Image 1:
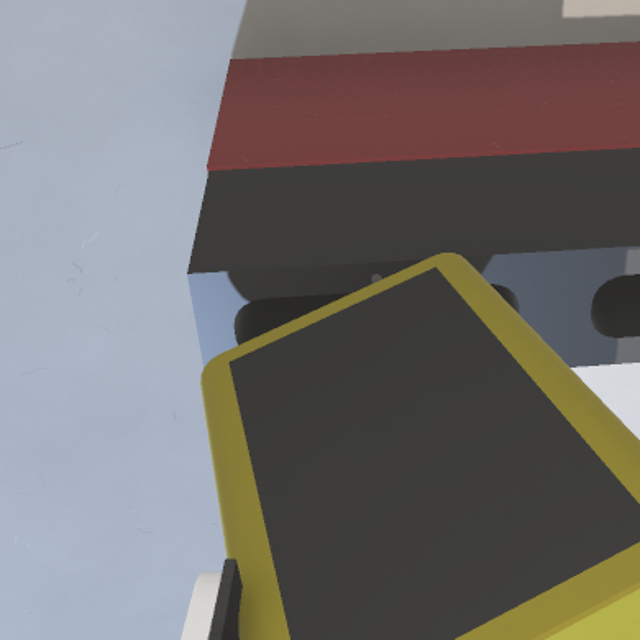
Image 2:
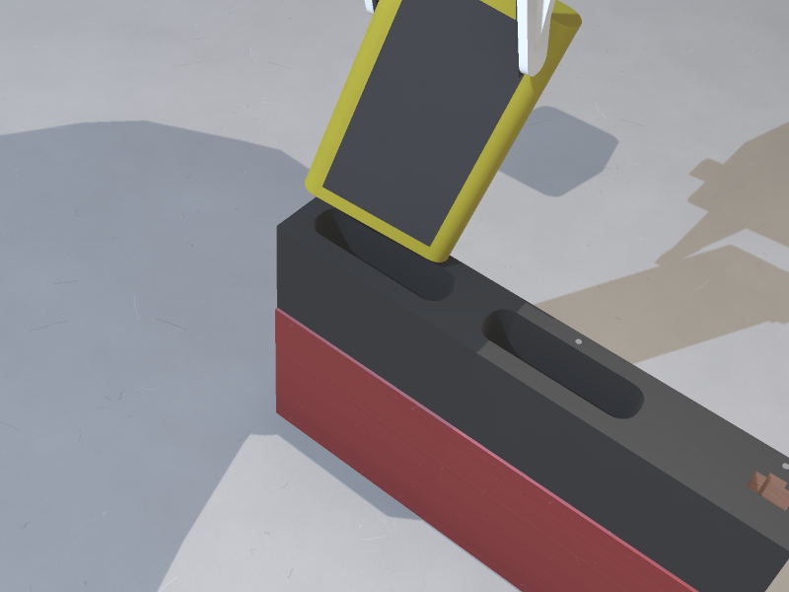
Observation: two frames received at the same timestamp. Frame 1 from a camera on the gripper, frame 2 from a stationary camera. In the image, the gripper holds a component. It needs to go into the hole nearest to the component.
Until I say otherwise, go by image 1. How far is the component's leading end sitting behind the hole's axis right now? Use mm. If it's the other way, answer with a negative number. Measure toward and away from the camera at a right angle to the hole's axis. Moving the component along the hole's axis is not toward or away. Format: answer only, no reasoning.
-4.4

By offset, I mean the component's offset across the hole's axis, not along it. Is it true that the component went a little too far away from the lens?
No

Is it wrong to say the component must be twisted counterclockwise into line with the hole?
Yes

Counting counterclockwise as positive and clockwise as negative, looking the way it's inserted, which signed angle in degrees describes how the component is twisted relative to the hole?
16.8°

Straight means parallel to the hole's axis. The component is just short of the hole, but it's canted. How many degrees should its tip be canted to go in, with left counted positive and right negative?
-11.3°

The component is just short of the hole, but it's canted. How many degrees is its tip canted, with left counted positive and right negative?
+11.3°

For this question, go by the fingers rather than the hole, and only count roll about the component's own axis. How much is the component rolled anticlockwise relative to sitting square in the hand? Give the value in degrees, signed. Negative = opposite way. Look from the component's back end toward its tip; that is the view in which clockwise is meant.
19.8

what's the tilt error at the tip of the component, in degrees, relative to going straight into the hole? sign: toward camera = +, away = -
-12.7°

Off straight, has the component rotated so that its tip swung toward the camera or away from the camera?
Away from the camera
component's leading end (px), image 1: (342, 334)
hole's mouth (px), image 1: (378, 323)
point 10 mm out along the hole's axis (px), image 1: (381, 356)
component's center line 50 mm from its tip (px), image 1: (416, 481)
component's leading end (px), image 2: (377, 217)
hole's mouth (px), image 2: (383, 252)
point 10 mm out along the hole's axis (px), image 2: (385, 230)
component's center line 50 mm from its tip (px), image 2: (437, 95)
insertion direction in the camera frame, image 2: [-0.08, 0.68, 0.73]
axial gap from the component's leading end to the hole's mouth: 8.4 mm
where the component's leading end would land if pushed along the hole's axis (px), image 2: (376, 236)
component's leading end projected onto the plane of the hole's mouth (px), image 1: (341, 307)
